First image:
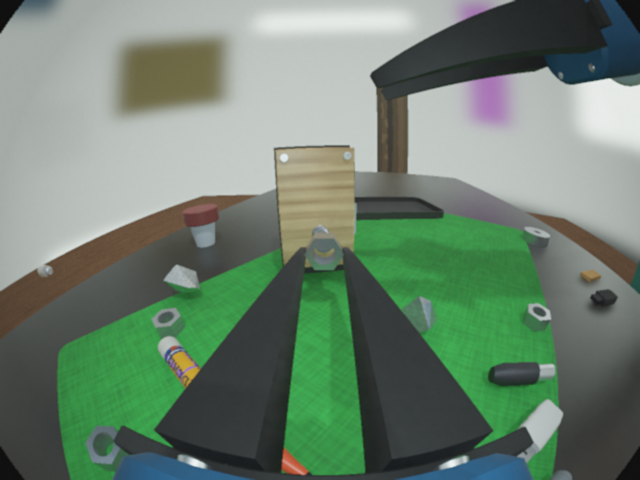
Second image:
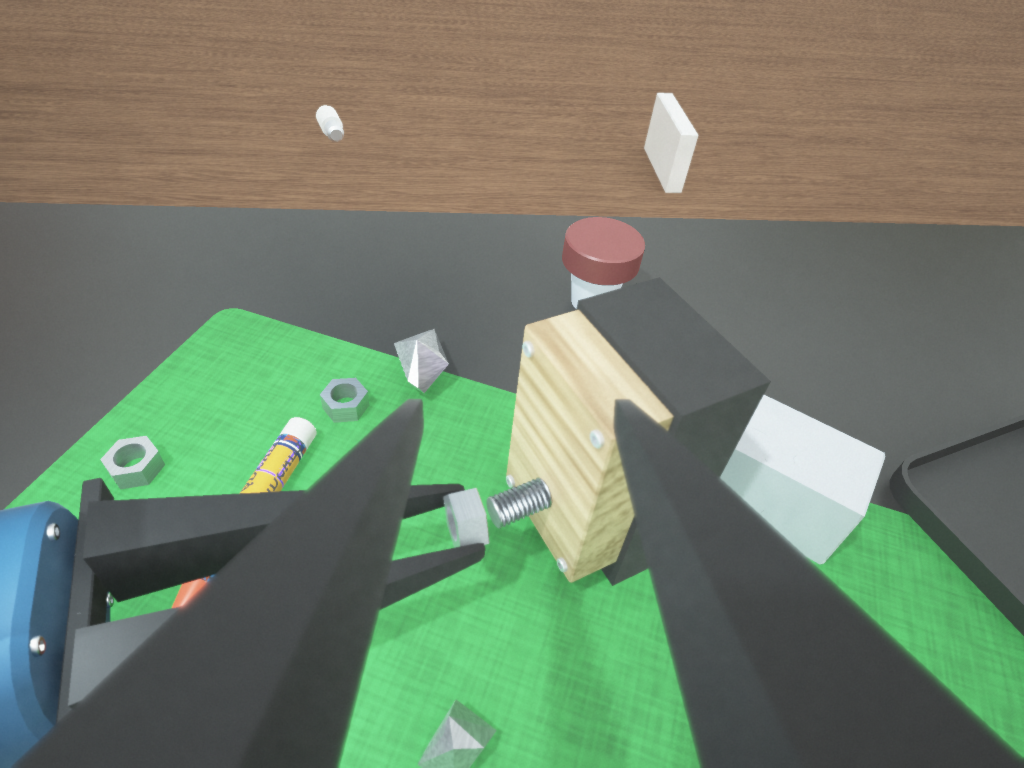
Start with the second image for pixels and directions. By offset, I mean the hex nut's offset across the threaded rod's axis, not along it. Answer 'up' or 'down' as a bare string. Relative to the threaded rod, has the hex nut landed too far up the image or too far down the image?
up
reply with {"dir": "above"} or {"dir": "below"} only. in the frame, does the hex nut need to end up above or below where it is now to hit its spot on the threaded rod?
{"dir": "below"}
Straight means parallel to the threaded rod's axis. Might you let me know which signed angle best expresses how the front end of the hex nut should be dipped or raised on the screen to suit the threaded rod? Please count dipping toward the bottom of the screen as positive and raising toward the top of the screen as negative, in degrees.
-8°
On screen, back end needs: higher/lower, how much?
Lower, 8°
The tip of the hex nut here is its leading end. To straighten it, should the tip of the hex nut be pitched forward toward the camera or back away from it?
The tip should be pitched back away from the camera.
